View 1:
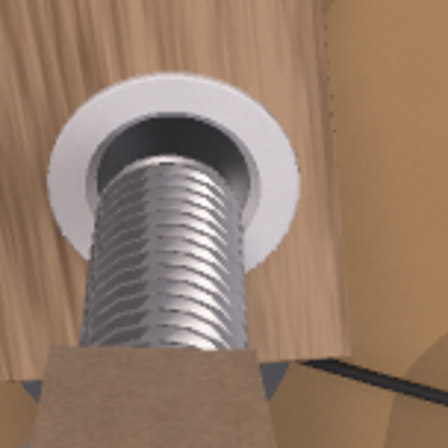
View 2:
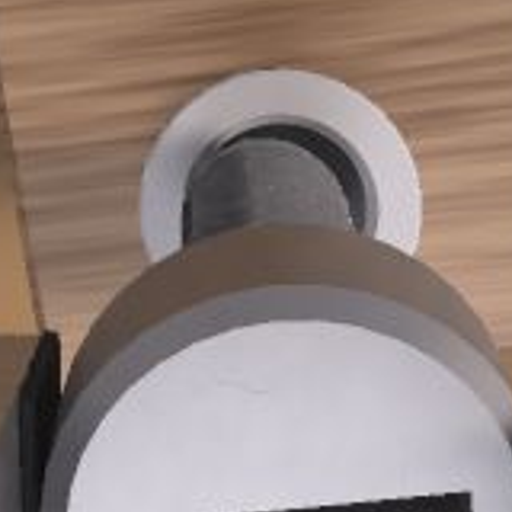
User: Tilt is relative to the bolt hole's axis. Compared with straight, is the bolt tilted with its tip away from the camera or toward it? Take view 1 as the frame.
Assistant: It's tilted with its tip away from the camera.
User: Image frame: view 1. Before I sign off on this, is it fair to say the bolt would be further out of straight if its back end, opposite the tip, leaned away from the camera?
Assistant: No
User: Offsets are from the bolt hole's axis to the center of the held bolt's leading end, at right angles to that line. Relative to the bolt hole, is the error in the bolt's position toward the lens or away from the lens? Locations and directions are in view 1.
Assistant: Away from the lens
